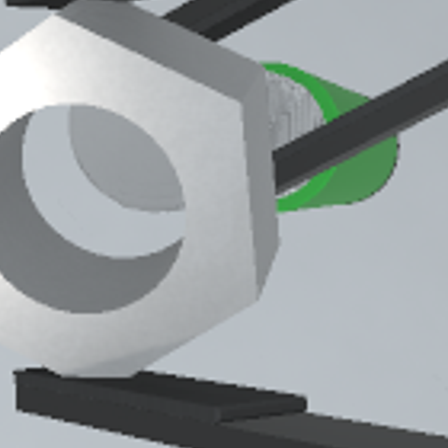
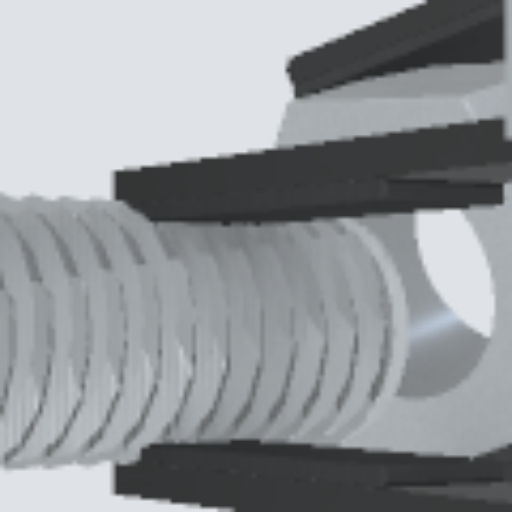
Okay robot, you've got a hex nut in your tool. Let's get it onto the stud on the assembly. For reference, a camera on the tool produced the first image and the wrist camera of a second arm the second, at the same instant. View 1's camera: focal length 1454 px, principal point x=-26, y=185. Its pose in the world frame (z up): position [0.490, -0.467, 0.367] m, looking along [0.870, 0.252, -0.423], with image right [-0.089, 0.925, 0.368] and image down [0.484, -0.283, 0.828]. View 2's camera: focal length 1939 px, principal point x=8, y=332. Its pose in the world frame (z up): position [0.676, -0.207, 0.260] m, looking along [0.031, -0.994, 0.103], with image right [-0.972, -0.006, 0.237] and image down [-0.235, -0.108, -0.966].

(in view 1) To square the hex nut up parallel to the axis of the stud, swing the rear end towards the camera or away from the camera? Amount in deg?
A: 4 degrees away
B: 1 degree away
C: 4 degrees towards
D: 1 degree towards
A
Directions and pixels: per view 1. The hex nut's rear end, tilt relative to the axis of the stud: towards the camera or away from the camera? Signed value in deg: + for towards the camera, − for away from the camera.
+4
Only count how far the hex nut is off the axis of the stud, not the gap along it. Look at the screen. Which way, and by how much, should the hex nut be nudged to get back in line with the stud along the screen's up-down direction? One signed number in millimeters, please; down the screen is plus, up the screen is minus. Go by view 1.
-5.6 mm
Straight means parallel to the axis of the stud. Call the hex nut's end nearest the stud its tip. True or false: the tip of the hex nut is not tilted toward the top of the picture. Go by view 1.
False
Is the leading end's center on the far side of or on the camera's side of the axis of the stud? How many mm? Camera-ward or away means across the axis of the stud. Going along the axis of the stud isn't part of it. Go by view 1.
Far side, 0.3 mm
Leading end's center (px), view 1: x=116, y=164
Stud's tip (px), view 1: x=149, y=122
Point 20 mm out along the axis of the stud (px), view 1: x=106, y=117
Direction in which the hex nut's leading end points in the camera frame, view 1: [0.31, -0.27, 0.91]
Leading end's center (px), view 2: x=392, y=284
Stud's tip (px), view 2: x=325, y=329
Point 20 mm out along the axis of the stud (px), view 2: x=464, y=327
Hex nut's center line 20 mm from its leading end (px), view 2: x=505, y=238
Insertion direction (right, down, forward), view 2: [-0.82, 0.01, -0.58]
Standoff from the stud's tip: 12.9 mm
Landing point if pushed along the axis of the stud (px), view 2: x=301, y=283
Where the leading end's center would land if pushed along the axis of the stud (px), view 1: x=144, y=164
